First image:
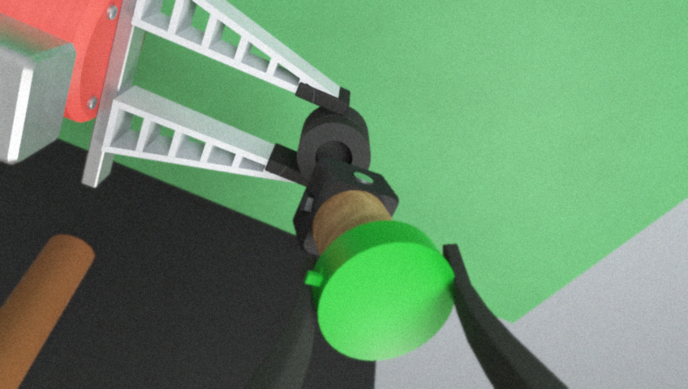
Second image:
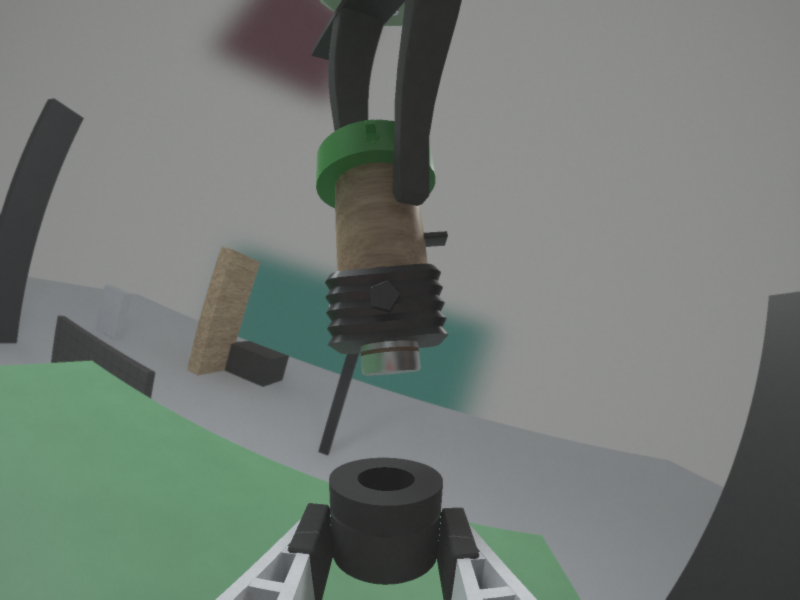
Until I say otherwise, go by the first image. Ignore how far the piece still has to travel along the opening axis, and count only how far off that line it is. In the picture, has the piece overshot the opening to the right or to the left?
It has overshot to the right.
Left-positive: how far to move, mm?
1.0 mm
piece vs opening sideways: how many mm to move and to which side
1.0 mm, left
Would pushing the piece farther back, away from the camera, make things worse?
Yes
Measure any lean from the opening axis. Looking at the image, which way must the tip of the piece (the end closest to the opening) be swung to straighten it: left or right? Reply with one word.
right
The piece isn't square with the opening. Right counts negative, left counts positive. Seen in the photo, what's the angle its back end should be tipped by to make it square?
13°
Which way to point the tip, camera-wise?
Toward the camera.
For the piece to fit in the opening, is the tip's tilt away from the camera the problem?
Yes
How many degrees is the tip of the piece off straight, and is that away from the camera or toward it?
2°, away from the camera
